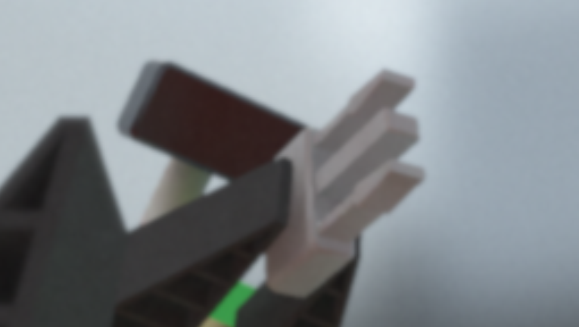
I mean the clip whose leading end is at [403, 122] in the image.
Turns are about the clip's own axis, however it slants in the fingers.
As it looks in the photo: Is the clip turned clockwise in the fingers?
No
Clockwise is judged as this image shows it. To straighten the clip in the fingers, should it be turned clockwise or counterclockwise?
Clockwise
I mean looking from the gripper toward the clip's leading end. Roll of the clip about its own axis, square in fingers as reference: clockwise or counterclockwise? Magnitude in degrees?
Clockwise, 11.5 degrees
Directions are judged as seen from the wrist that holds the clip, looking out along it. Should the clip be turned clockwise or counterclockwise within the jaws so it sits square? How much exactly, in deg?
Counterclockwise, 11.5 degrees
